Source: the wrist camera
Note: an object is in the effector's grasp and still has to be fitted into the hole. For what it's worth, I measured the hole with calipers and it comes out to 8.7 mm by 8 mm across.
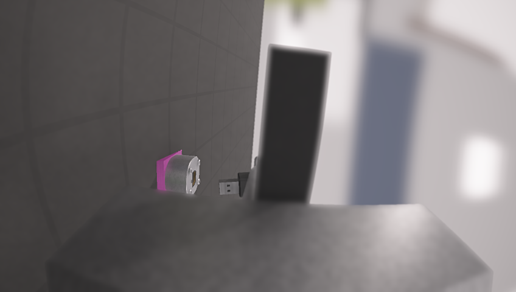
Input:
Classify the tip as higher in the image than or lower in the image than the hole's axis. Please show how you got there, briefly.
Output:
Tip at (219, 186), hole at (194, 178)
Gap along the axis ≈ 18.1 mm
Pushed straight in, it lands at (190, 182)
Its miss has a component of 5.3 px down in the image
Scale that way ≈ 1.56 px/mm
Offset = 5.3 / 1.56 = 3.4 mm
So: lower

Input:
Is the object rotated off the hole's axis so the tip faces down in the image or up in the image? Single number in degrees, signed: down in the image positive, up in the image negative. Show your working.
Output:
Tip at (219, 186)
10 mm back along its center line: (235, 185)
If it were straight, that would be at (235, 187)
The difference has a component of 2.5 px up in the image
At about 1.63 px/mm, that's 2.5 / 1.63 = 1.5 mm
Its rear end leans asin(1.5 / 10) = 9° that way, so its tip points down in the image
So: 9

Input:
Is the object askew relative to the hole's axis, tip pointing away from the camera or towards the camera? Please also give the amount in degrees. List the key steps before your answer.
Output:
If it were straight, the object would be seen about 82° from end-on
It's seen about 89° from end-on
Its rear end leans 89 - 82 = 7° away from the camera, so its tip points towards the camera
So: 7° towards

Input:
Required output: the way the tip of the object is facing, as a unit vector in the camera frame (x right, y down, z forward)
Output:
[-0.98, 0.05, -0.17]

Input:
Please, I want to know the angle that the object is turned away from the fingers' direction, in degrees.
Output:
100
